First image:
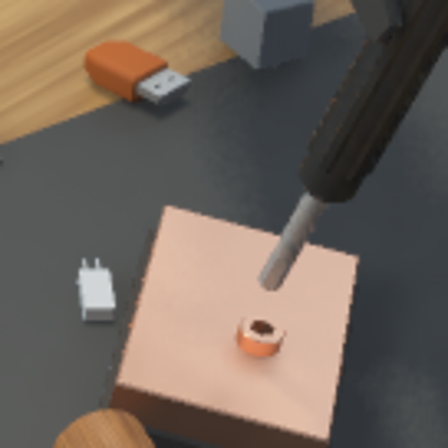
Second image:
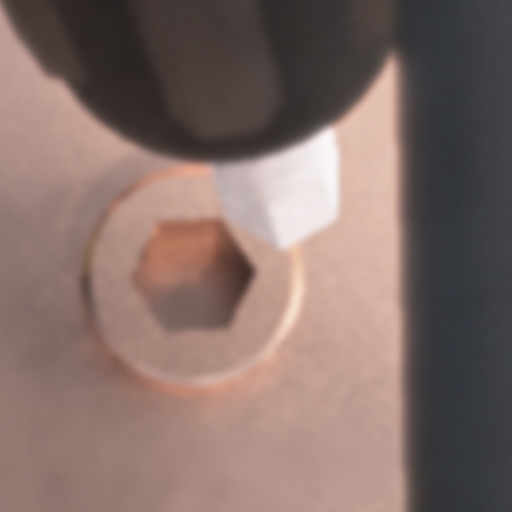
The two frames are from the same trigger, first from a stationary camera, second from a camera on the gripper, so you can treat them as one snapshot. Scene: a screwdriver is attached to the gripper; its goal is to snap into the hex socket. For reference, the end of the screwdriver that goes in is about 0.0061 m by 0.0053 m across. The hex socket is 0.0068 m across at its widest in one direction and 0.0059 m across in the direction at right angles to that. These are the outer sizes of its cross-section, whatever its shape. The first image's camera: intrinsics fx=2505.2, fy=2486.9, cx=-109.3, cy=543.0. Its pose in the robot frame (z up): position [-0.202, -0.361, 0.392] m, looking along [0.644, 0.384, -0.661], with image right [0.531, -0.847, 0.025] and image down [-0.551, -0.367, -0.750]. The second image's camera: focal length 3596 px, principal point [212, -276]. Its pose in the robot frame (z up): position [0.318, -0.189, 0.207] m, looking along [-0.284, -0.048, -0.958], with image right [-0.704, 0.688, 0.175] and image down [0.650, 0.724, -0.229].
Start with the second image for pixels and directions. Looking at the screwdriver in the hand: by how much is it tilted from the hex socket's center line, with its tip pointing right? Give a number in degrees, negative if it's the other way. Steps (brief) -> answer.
Tip at [282, 189]
20 mm back along its center line: [249, 77]
If it were straight, that would be at [315, 113]
The difference has a component of 64.9 px left
At about 22.9 px/mm, that's 64.9 / 22.9 = 2.8 mm
Its rear end leans asin(2.8 / 20) = 8° that way, so its tip points right
=> 8

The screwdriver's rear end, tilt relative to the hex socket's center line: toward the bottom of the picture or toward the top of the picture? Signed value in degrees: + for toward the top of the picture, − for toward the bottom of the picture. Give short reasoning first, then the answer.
Tip at [282, 189]
20 mm back along its center line: [249, 77]
If it were straight, that would be at [315, 113]
The difference has a component of 36.1 px toward the top of the picture
At about 22.49 px/mm, that's 36.1 / 22.49 = 1.6 mm
Its rear end leans asin(1.6 / 20) = 5° that way, so its tip points toward the bottom of the picture
=> 5

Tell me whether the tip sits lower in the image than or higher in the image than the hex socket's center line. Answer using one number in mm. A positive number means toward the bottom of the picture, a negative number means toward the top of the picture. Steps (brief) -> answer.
Tip at [282, 189], hex socket at [193, 274]
Gap along the axis ≈ 15.6 mm
Pushed straight in, it lands at [262, 239]
Its miss has a component of 36.2 px toward the top of the picture
Scale that way ≈ 18.79 px/mm
Offset = 36.2 / 18.79 = 1.9 mm
=> -1.9

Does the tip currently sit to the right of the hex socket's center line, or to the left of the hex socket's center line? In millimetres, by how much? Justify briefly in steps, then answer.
Tip at [282, 189], hex socket at [193, 274]
Gap along the axis ≈ 15.6 mm
Pushed straight in, it lands at [262, 239]
Its miss has a component of 69.0 px right
Scale that way ≈ 18.89 px/mm
Offset = 69.0 / 18.89 = 3.7 mm
=> Right, 3.7 mm
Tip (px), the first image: [267, 284]
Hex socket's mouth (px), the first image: [262, 328]
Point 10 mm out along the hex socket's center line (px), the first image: [272, 297]
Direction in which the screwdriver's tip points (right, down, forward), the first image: [-0.31, 0.66, 0.68]
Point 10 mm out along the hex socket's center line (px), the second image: [202, 246]
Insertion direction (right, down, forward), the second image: [-0.05, 0.29, 0.95]
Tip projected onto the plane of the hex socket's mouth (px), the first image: [251, 333]
